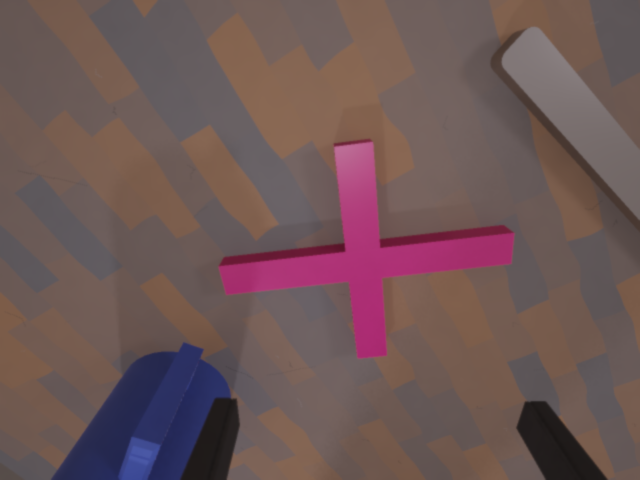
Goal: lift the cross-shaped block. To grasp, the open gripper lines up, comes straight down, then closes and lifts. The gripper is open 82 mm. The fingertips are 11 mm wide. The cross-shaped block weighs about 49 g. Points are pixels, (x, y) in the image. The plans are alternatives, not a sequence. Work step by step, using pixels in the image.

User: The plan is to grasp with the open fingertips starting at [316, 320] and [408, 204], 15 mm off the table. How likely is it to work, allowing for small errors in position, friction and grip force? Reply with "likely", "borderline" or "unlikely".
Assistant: Way in: clear.
Between the pads: nothing. They close 3 mm short of it.
Answer: unlikely

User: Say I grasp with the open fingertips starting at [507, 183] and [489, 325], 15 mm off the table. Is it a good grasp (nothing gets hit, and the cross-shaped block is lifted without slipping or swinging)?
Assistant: Way in: clear.
Between the pads: nothing. They close 3 mm short of it.
Answer: No.
